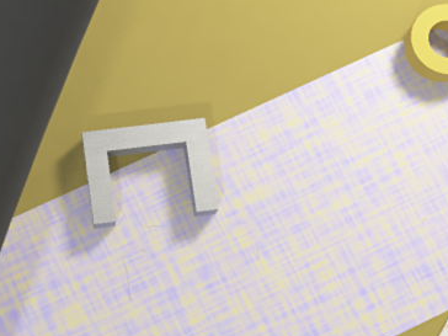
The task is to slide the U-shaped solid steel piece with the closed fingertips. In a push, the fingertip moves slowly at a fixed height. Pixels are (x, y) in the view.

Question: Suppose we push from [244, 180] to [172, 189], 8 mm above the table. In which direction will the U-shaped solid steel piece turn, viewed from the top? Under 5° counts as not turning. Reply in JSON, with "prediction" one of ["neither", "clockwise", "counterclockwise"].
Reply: {"prediction": "clockwise"}
